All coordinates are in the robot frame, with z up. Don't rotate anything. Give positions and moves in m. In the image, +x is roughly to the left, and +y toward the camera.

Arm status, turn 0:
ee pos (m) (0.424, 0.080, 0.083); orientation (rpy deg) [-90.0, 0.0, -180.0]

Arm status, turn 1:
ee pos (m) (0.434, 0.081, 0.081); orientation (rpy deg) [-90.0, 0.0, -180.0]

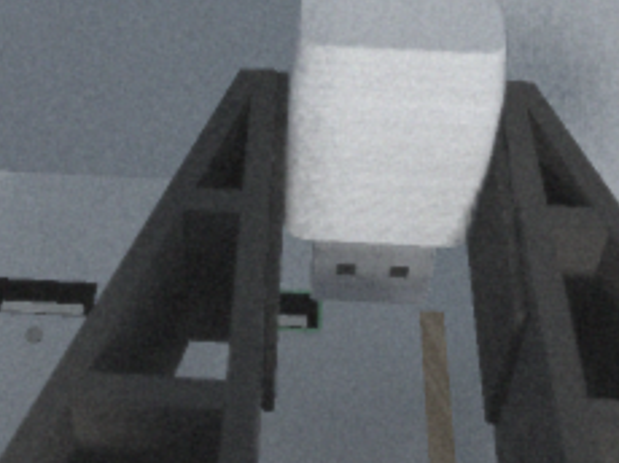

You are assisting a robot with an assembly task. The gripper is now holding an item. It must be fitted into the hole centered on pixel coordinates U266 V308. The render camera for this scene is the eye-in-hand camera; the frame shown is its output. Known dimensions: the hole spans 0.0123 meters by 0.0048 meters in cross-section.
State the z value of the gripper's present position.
0.081 m
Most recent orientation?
[-90.0, 0.0, -180.0]
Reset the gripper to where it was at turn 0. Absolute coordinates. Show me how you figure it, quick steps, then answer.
Now at (0.434, 0.081, 0.081)
Move by (-0.010, -0.001, 0.002)
x: 0.434 - 0.010 = 0.424
y: 0.081 - 0.001 = 0.080
z: 0.081 + 0.002 = 0.083
=> (0.424, 0.080, 0.083)
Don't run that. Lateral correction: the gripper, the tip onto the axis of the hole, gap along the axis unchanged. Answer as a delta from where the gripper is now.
(0.011, -0.005, 0.000)
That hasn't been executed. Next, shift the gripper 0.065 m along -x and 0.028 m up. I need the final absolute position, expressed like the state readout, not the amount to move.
(0.369, 0.081, 0.109)
